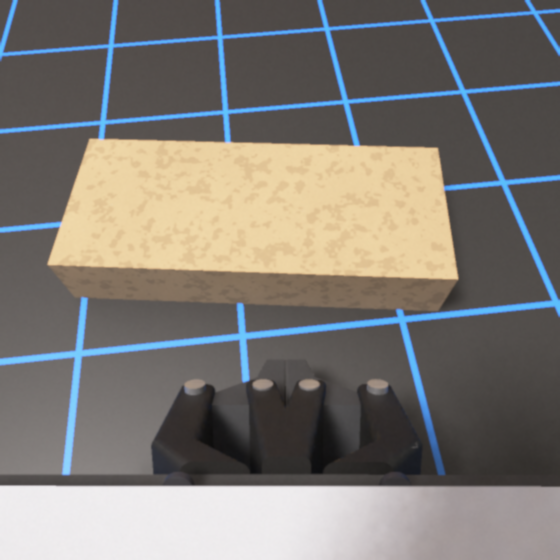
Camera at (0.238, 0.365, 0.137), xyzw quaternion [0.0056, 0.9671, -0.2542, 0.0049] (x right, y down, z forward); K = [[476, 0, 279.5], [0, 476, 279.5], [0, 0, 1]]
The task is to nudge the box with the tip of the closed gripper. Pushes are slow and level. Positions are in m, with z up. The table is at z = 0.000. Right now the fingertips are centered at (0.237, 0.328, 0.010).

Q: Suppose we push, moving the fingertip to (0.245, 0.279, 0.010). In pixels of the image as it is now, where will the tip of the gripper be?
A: (260, 244)

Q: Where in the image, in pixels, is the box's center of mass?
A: (257, 222)

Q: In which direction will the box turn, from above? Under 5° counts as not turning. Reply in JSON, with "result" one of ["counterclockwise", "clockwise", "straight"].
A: {"result": "straight"}

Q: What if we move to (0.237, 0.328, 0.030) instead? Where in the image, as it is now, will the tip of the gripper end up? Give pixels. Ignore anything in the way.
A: (286, 370)
